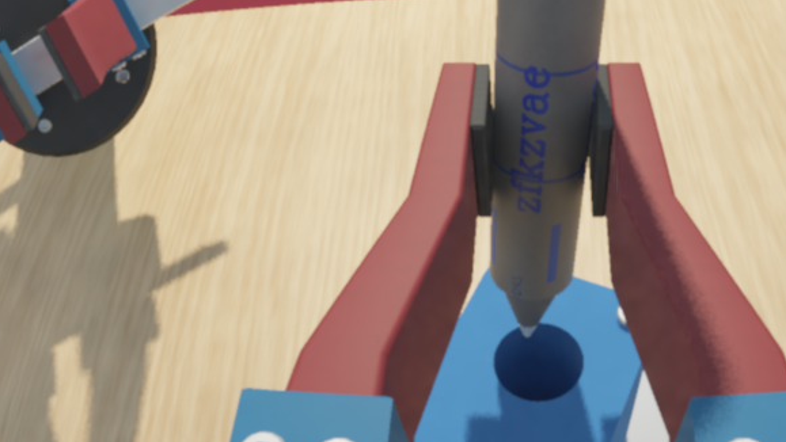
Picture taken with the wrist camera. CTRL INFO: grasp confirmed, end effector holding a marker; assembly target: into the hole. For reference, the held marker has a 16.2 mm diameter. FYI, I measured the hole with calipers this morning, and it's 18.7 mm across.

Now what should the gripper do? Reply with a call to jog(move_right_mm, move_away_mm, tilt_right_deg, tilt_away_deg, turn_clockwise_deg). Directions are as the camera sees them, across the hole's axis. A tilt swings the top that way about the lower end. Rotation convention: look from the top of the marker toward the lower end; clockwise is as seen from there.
jog(2.3, -6.2, -4, -9, 0)

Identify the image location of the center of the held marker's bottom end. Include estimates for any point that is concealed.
[527, 333]

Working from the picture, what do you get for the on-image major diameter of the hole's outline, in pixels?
91 px

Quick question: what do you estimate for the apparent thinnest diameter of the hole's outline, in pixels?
78 px

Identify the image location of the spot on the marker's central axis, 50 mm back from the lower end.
[541, 139]

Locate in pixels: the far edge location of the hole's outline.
[537, 322]

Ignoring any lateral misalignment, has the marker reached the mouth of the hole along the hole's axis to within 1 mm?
yes

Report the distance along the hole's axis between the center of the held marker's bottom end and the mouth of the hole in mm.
0.8 mm

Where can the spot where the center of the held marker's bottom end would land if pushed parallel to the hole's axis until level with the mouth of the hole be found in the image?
[527, 335]
